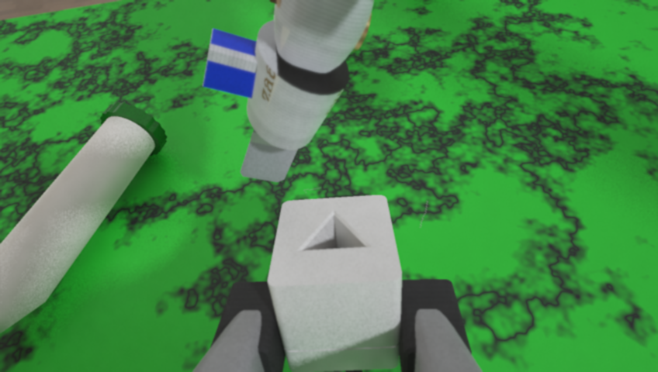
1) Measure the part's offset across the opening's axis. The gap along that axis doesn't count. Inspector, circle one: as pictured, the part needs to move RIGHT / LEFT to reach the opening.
Right
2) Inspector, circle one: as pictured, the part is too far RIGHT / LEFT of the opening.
Left
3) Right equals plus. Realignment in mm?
12.2 mm
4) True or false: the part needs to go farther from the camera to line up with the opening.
False
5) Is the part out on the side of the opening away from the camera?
Yes
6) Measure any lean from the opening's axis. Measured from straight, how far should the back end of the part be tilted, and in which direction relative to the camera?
18°, away from the camera
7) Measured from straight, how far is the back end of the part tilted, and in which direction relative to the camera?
18°, toward the camera
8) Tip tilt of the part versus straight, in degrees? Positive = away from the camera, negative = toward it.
+18°
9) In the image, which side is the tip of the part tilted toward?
Left
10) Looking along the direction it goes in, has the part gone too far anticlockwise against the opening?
Yes
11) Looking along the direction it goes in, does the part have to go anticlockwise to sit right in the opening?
No
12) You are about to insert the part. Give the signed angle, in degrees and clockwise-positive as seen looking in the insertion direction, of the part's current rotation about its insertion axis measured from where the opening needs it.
-10°
